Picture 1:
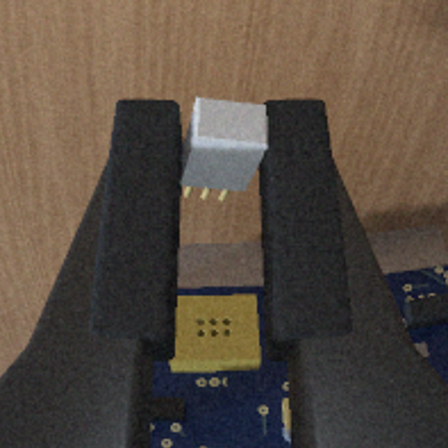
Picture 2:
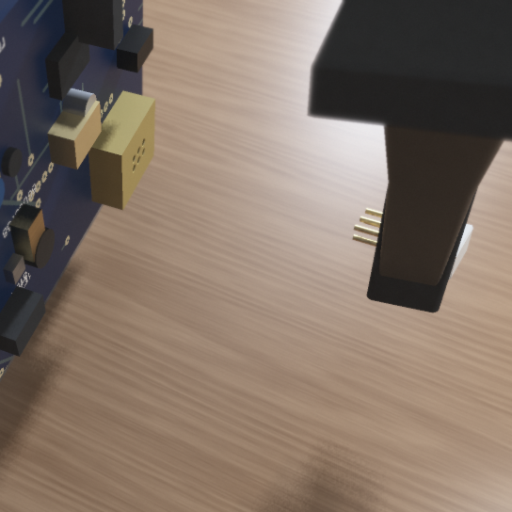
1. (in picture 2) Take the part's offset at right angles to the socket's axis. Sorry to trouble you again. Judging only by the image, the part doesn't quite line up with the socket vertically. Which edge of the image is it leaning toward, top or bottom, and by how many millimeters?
Bottom, 1.6 mm
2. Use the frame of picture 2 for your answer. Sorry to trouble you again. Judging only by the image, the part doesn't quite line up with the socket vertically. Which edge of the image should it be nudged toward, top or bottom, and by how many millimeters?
Top, 1.6 mm
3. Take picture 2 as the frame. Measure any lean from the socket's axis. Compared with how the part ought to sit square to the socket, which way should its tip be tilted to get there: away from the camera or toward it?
Toward it
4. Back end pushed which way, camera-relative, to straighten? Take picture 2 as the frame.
Away from the camera.
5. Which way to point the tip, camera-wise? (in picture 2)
Toward the camera.
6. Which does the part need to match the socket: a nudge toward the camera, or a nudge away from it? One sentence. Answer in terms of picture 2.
It needs a nudge toward the camera.
